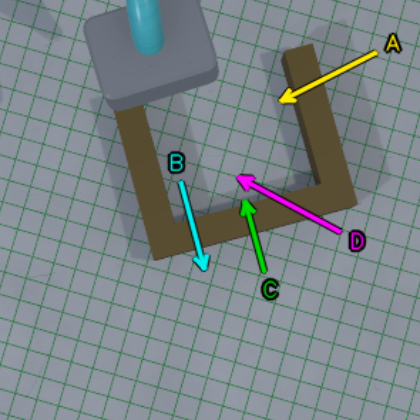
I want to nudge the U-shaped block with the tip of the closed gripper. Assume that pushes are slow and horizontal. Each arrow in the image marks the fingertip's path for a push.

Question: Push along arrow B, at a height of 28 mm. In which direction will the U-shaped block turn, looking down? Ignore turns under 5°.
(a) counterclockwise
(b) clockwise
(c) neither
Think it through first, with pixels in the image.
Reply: The push goes from (181, 182) to (204, 268).
In the image, it goes mostly down.
The center of mass is at (238, 173).
The push's line passes left of the center of mass.
Pushing down, left of the center of mass, turns it counterclockwise.
Answer: a
